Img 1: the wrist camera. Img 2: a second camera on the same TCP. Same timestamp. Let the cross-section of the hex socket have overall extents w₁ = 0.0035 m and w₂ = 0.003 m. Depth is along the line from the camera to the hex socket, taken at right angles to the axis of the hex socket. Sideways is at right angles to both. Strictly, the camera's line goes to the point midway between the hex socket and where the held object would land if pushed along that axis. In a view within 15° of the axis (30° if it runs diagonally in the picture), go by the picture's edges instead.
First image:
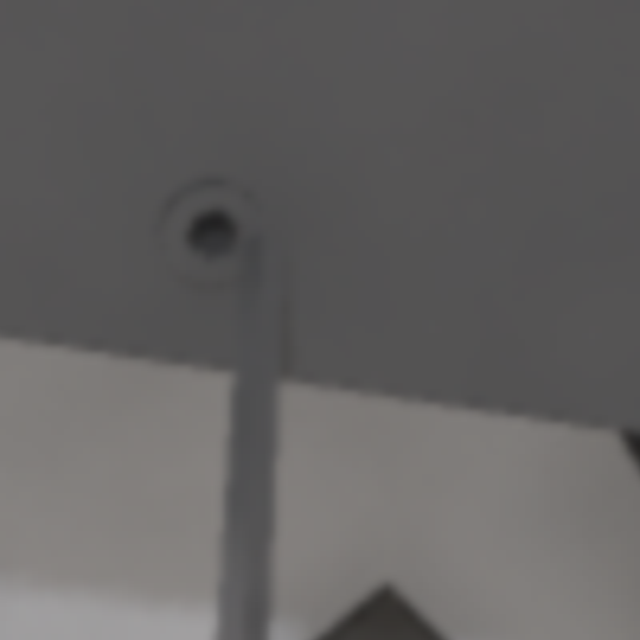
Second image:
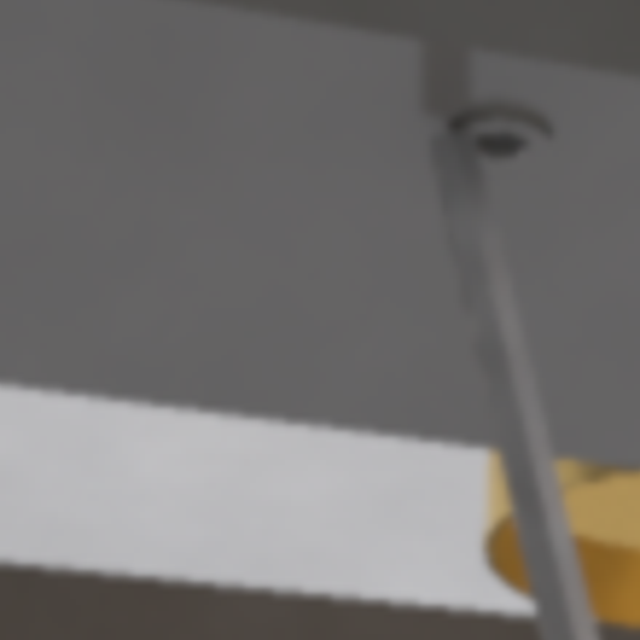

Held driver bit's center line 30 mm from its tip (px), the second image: x=549, y=553
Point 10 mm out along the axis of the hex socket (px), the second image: x=496, y=287
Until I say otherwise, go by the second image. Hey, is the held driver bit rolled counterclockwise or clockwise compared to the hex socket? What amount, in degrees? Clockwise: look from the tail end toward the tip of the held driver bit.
Unclear from this view: somewhere between 9° clockwise and 24° counterclockwise. I'd look again from closer, or from another side.
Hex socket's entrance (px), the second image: x=499, y=146
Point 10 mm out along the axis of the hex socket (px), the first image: x=240, y=298
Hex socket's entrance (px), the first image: x=213, y=235
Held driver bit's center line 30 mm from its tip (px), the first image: x=247, y=552
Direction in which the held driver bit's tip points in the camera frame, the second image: [-0.19, -0.78, 0.60]
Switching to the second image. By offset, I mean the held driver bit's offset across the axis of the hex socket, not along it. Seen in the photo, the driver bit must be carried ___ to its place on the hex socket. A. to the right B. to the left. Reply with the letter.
A
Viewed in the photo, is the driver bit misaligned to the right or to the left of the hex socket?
Left
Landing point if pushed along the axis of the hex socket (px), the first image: x=261, y=248
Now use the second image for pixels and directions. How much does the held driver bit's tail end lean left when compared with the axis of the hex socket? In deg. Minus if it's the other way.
-12
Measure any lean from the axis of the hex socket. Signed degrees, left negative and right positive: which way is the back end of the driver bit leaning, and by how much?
+12°
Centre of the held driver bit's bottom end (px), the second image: x=451, y=142
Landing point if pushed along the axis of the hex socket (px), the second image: x=451, y=135
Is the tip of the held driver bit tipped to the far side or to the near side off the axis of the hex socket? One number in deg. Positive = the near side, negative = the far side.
-10
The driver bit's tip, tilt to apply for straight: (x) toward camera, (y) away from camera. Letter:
x
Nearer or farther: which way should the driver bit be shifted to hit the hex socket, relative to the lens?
Farther
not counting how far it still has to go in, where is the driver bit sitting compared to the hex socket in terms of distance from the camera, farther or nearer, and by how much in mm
nearer, 1.2 mm
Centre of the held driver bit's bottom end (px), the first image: x=262, y=251
